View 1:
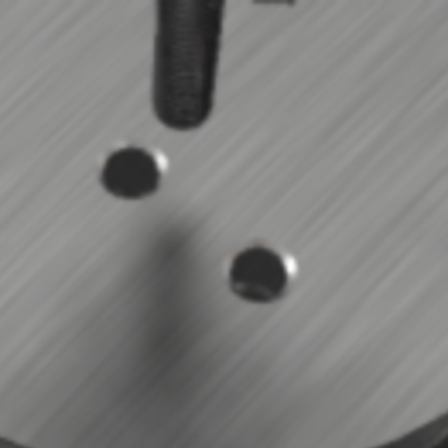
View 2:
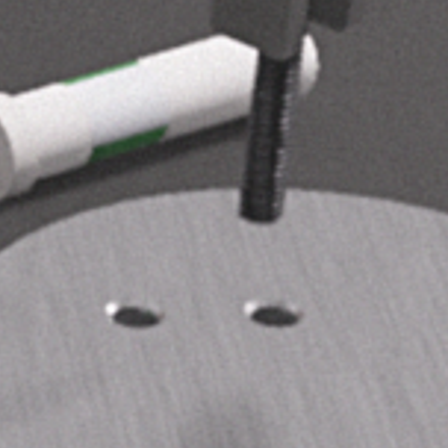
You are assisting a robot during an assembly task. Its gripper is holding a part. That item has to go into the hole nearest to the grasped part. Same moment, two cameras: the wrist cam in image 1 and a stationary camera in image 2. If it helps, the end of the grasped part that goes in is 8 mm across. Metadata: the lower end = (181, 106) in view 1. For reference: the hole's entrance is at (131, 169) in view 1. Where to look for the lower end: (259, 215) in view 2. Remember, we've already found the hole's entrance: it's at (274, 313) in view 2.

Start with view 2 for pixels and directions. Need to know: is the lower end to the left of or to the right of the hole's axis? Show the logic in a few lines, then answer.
Lower end at (259, 215), hole at (274, 313)
Gap along the axis ≈ 20.9 mm
Pushed straight in, it lands at (246, 322)
Its miss has a component of 26.9 px to the left
Scale that way ≈ 5.94 px/mm
Offset = 26.9 / 5.94 = 4.5 mm
Final answer: Left

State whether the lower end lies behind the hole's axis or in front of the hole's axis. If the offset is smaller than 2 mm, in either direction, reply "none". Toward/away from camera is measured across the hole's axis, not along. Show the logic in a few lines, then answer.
View 2: lower end at (259, 215), hole at (274, 313)
View 1: lower end at (181, 106), hole at (131, 169)
Let g be the gap along the axis, d the offset away from view 2's camera, and s the offset to the right in view 2
s ≈ -4.5 mm
In view 2 it looks 16.0 mm out along the axis: 0.87 g + 0.49 d = 16.0
In view 1 it looks 6.3 mm across the axis (right is positive): -0.81 d - 0.59 s = 6.3
Solving: g = 20.9 mm, d = -4.5 mm
Final answer: In front
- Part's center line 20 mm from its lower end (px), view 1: (188, 25)
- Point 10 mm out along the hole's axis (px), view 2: (281, 262)
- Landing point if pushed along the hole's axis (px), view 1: (175, 176)

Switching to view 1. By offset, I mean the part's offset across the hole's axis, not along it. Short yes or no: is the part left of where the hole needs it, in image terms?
No

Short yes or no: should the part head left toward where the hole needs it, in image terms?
Yes
